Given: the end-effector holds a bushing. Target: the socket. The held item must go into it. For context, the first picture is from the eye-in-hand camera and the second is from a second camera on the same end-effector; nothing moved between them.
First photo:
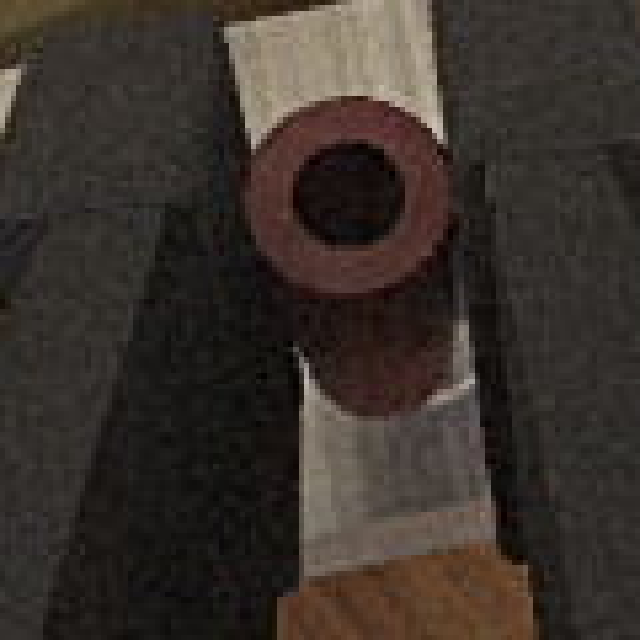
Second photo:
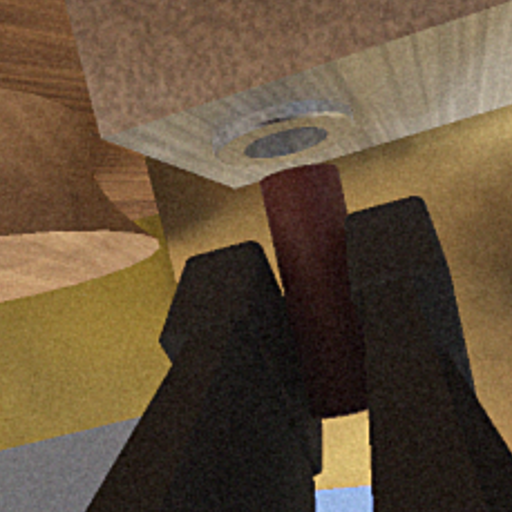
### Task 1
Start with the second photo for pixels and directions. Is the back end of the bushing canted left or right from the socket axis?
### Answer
left
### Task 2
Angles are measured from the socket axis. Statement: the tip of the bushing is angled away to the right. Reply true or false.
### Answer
true
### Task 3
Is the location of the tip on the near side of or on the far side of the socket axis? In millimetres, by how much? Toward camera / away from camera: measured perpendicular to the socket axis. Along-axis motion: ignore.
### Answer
near side, 7.0 mm
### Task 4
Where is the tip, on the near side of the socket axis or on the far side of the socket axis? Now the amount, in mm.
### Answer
near side, 7.0 mm
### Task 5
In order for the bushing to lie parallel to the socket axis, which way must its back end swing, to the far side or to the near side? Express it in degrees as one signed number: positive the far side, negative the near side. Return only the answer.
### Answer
0
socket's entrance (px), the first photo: (398, 271)
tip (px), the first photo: (379, 343)
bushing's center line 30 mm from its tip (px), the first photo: (349, 197)
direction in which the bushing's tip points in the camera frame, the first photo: [0.01, 0.33, 0.94]
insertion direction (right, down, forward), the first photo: [0.05, 0.34, 0.94]
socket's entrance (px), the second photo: (286, 143)
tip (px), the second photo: (299, 176)
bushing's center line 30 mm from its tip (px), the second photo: (348, 404)
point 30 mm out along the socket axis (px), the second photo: (340, 350)
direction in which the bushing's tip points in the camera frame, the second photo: [-0.21, -0.98, 0.00]
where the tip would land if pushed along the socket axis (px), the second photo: (286, 127)
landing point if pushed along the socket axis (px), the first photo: (387, 364)
